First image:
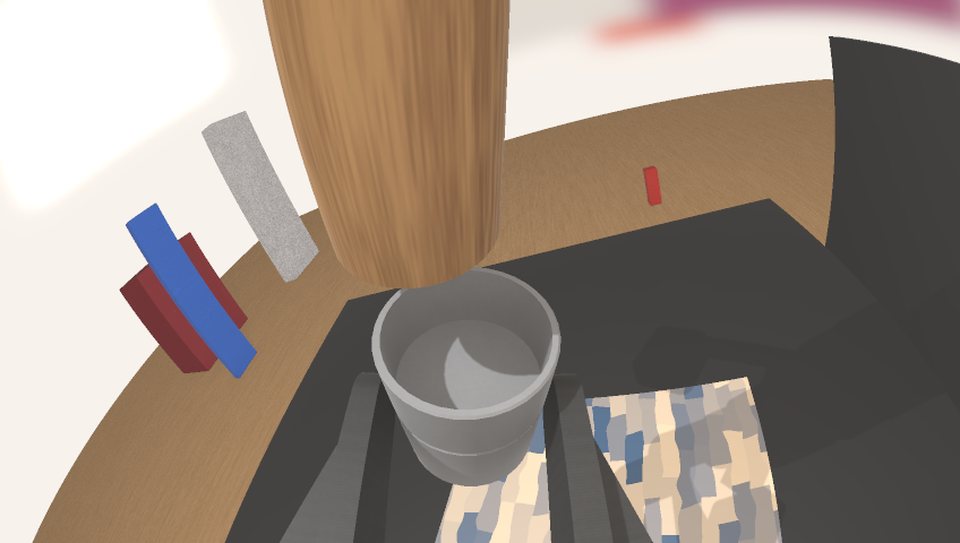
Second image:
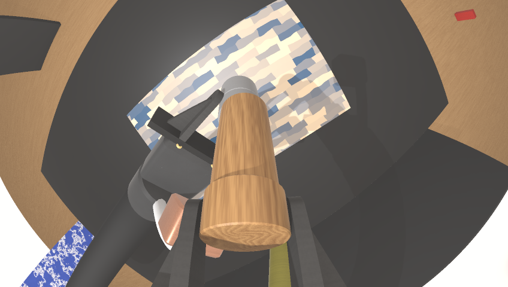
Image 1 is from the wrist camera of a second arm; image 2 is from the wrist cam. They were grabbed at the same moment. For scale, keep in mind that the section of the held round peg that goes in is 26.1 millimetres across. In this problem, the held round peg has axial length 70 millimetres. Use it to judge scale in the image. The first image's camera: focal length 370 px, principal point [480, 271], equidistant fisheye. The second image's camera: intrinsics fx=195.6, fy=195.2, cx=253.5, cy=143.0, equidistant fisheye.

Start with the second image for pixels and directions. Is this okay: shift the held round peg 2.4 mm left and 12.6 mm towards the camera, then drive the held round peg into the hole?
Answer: Not yet. That move goes the wrong way. Tilt the held round peg's rear end 3 degrees right and 3 degrees towards the camera, pivoting on its leading end. Shift the held round peg 2.4 mm left and 12.6 mm away from the camera. Then slide it straight in.
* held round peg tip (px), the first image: [414, 222]
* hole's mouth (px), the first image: [465, 330]
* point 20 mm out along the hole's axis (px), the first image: [461, 228]
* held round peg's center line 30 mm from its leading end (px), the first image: [389, 21]
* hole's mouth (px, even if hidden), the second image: [240, 119]
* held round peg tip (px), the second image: [244, 113]
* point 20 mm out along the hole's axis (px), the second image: [242, 138]
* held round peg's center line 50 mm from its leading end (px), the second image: [244, 189]
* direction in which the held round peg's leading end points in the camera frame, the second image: [-0.04, -0.69, 0.72]
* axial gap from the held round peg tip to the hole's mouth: 13.5 mm
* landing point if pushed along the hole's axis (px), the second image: [243, 101]
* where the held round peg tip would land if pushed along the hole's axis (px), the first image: [423, 284]
